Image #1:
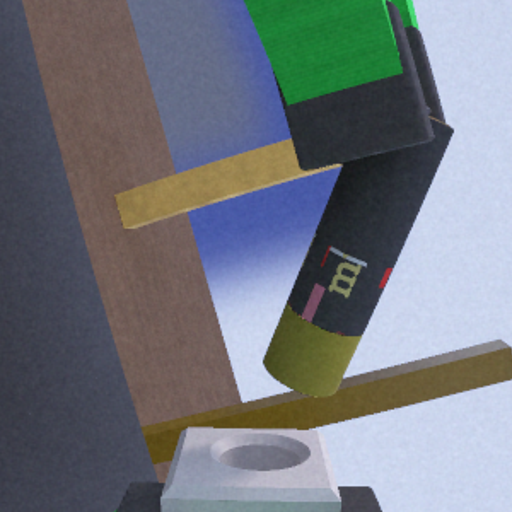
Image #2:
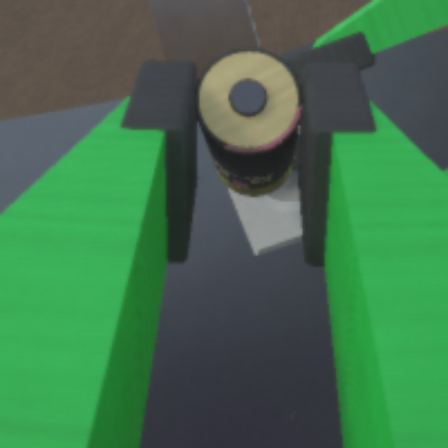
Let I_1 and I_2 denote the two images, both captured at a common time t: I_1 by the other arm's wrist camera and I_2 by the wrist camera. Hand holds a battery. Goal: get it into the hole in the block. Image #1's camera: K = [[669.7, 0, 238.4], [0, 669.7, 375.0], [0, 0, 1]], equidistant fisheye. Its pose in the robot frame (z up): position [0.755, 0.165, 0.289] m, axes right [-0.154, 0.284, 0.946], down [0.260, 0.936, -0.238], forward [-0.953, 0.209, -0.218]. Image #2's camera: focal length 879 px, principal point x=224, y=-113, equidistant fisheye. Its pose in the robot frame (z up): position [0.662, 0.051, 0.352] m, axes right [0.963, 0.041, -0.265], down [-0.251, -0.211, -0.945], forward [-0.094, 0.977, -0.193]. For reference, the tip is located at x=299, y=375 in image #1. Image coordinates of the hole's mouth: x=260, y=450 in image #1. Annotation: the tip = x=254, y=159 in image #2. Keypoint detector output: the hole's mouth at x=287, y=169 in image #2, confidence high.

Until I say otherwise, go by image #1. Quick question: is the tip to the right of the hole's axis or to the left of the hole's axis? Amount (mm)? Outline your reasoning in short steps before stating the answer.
Tip at x=299, y=375, hole at x=260, y=450
Gap along the axis ≈ 13.2 mm
Pushed straight in, it lands at x=296, y=444
Its miss has a component of 36.0 px to the right
Scale that way ≈ 5.51 px/mm
Offset = 36.0 / 5.51 = 6.5 mm
=> right, 6.5 mm
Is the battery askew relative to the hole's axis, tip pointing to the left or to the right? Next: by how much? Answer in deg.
left, 20 degrees
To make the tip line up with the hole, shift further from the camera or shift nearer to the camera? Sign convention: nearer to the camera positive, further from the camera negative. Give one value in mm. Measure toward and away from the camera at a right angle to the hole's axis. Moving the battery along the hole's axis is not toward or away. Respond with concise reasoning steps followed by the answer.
Image #1: tip at x=299, y=375, hole at x=260, y=450
Image #2: tip at x=254, y=159, hole at x=287, y=169
Let g be the gap along the axis, d the offset away from image #1's camera, and s the offset to the right in image #1
s ≈ 6.5 mm
In image #1 it looks 13.5 mm out along the axis: 0.93 g + 0.37 d - 0.01 s = 13.5
In image #2 it looks -6.4 mm across the axis (right is positive): -0.87 d - 0.49 s = -6.4
Solving: g = 13.1 mm, d = 3.7 mm
=> 3.7
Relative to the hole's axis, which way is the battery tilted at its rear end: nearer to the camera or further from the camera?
nearer
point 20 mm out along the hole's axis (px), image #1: x=263, y=341
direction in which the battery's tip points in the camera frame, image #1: [-0.33, 0.83, 0.44]
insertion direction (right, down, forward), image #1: [-0.01, 0.96, 0.26]
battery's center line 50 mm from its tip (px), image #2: x=248, y=99
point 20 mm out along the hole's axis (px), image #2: x=282, y=195
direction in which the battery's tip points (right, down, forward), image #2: [0.05, 0.45, 0.89]
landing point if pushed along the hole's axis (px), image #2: x=260, y=144
